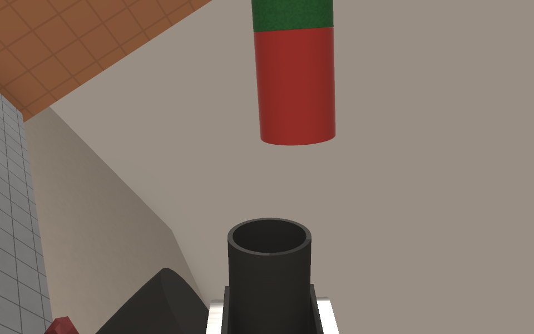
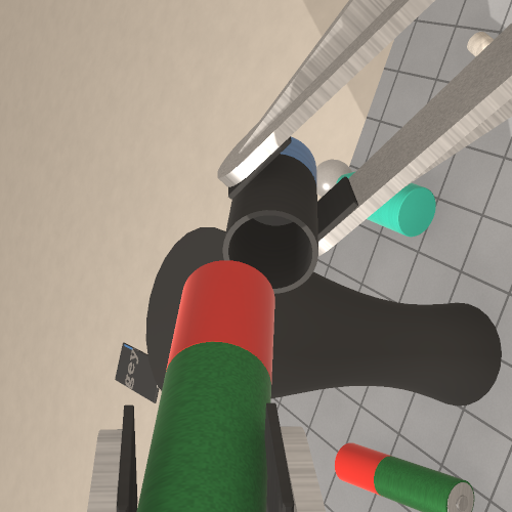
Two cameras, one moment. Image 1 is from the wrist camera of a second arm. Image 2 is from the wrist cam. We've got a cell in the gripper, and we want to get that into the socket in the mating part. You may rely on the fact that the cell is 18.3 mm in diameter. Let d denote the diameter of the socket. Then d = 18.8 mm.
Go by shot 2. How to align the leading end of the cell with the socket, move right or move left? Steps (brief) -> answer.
Tip at (228, 298), socket at (270, 252)
Gap along the axis ≈ 24.6 mm
Pushed straight in, it lands at (238, 240)
Its miss has a component of 33.6 px left
Scale that way ≈ 4.48 px/mm
Offset = 33.6 / 4.48 = 7.5 mm
Final answer: Right
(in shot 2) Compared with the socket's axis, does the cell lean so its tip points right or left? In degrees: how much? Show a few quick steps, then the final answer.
Tip at (228, 298)
50 mm back along its center line: (203, 497)
If it were straight, that would be at (198, 481)
The difference has a component of 6.7 px right
At about 6.92 px/mm, that's 6.7 / 6.92 = 1.0 mm
Its rear end leans asin(1.0 / 50) = 1° that way, so its tip points left
Final answer: Left, 1 degree
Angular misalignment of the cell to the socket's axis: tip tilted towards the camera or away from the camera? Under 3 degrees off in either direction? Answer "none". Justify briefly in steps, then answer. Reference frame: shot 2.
If it were straight, the cell would be seen about 32° from end-on
It's seen about 36° from end-on
Its rear end leans 36 - 32 = 4° away from the camera, so its tip points towards the camera
Final answer: Towards
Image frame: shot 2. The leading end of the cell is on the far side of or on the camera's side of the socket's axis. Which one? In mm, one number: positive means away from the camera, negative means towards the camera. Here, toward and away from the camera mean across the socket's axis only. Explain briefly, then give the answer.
Shot 2: tip at (228, 298), socket at (270, 252)
Shot 1: tip at (297, 137), socket at (269, 235)
Let g be the gap along the axis, d the offset away from shot 2's camera, and s the offset to the right in shot 2
s ≈ -7.5 mm
In shot 2 it looks 9.6 mm out along the axis: 0.48 g + 0.88 d + 0.04 s = 9.6
In shot 1 it looks 23.5 mm out along the axis: 0.9 g + 0.34 d - 0.29 s = 23.5
Solving: g = 24.5 mm, d = -2.1 mm
Final answer: -2.1
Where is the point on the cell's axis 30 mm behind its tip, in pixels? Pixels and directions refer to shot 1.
(292, 7)
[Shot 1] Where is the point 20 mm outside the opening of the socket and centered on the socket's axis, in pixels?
(268, 159)
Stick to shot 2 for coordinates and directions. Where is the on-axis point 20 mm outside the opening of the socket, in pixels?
(266, 300)
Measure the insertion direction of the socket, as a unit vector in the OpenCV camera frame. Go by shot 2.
[0.13, -0.43, 0.89]
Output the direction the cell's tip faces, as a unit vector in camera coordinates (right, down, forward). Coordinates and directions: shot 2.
[0.12, -0.49, 0.87]
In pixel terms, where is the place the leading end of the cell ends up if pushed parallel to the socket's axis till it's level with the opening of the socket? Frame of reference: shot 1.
(296, 229)
